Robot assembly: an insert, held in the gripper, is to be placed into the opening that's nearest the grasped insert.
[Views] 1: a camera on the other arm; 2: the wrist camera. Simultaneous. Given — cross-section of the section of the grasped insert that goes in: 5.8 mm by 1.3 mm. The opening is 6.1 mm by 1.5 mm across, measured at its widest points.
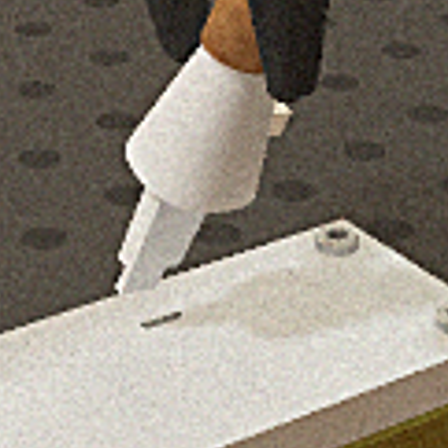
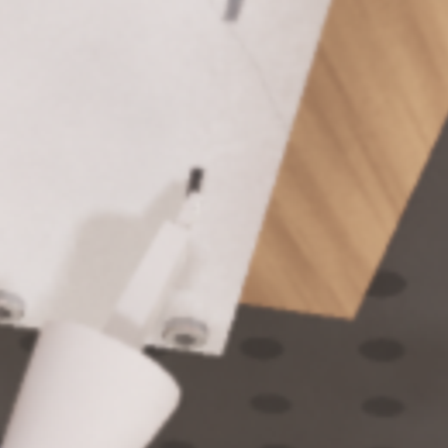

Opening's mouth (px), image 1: (162, 320)
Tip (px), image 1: (135, 288)
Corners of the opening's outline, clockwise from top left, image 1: (139, 324), (178, 311), (185, 316), (146, 329)
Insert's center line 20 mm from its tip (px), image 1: (190, 171)
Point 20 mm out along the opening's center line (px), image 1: (163, 182)
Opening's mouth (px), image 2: (194, 184)
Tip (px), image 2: (195, 204)
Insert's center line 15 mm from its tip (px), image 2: (133, 321)
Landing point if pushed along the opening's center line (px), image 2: (199, 161)
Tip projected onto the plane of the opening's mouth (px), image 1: (135, 329)

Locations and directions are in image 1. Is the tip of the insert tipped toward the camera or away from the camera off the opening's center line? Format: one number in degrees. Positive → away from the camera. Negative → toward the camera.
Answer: 11

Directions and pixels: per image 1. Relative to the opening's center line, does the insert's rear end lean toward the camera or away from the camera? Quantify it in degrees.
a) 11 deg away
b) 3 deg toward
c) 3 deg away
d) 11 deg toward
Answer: d

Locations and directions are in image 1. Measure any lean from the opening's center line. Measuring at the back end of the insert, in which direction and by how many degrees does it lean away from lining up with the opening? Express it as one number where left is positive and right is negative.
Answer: -19°

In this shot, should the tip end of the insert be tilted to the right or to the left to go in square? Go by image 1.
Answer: It should be tilted to the right.

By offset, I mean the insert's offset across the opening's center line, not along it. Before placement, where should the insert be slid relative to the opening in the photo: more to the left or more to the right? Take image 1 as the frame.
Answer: It should be slid more to the right.

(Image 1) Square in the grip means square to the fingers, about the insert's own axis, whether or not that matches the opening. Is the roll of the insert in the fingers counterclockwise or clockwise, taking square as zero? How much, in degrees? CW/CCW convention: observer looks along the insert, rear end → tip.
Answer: Counterclockwise, 4 deg

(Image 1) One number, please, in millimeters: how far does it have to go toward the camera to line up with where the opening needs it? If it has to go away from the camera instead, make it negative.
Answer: -2 mm
